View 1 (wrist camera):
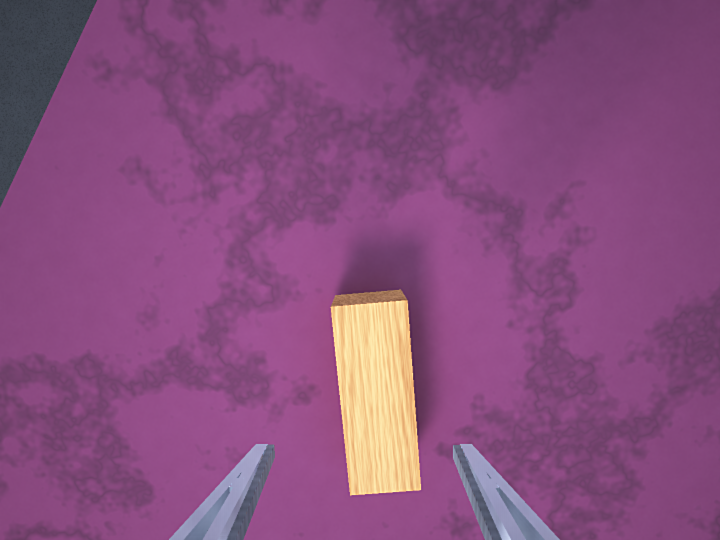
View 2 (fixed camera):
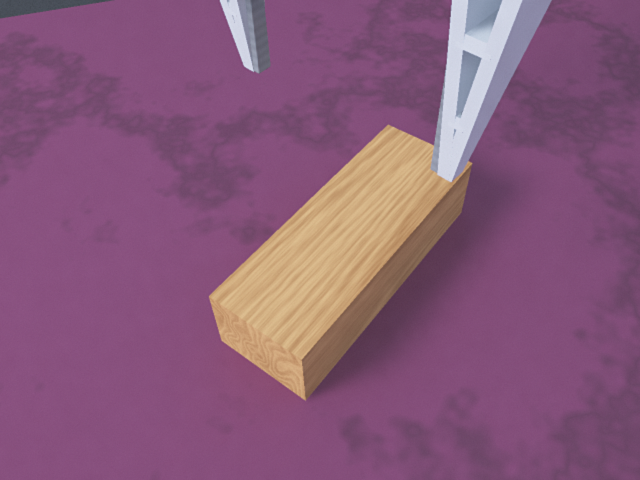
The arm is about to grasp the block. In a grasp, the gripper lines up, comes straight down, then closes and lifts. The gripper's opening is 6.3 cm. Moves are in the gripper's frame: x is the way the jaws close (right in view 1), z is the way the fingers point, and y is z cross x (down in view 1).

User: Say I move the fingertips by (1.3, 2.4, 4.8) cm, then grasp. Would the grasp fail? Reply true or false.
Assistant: false

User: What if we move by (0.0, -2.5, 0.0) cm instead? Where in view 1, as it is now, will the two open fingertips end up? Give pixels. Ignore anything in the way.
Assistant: (272, 384) and (454, 384)

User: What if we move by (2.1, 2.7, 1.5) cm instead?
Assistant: (338, 486) and (491, 486)

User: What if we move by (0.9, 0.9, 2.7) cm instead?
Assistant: (313, 426) and (456, 426)
